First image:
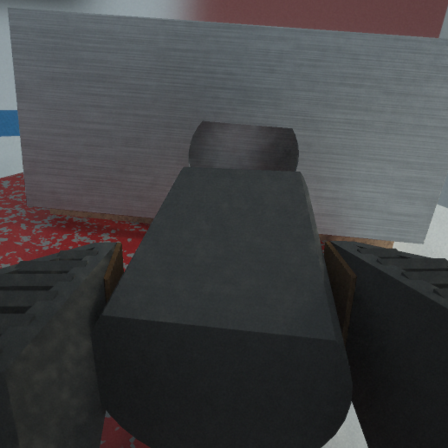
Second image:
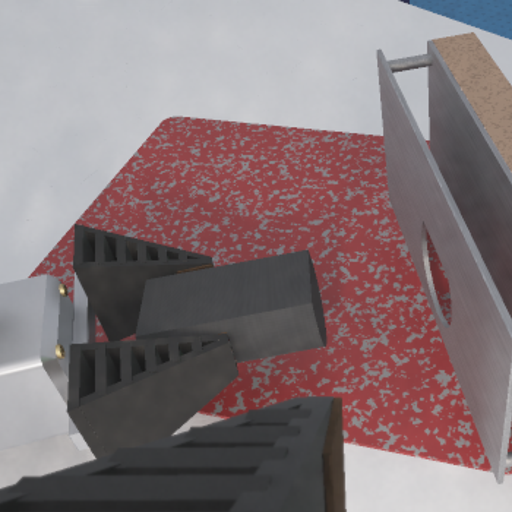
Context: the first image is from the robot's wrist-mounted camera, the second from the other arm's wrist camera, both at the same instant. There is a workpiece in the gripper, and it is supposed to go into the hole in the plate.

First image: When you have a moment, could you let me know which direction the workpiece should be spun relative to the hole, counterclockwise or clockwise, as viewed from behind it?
Clockwise
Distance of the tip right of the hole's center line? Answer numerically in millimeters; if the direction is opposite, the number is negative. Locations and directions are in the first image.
-3.2
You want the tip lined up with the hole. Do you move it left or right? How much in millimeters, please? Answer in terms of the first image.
3.2 mm right
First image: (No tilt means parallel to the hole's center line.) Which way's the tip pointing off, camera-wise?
Toward the camera.
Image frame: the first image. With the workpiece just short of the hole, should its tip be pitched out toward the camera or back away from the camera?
Back away from the camera
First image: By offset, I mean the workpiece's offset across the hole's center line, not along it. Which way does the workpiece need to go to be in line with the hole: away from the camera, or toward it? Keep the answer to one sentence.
It needs to go toward the camera.
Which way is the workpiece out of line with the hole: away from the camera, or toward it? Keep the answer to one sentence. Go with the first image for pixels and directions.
It is out of line away from the camera.
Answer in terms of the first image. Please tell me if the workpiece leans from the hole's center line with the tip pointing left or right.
right
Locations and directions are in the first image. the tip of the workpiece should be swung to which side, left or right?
left
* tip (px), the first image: (239, 205)
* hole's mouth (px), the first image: (242, 158)
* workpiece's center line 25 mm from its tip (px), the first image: (232, 250)
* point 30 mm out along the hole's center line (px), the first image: (246, 182)
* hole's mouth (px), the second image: (435, 274)
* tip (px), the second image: (316, 297)
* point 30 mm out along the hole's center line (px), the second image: (360, 290)
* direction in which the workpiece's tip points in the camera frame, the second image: [0.98, -0.19, 0.00]
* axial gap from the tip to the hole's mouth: 46.9 mm
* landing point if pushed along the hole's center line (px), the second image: (433, 271)
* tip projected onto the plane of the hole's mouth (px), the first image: (234, 161)
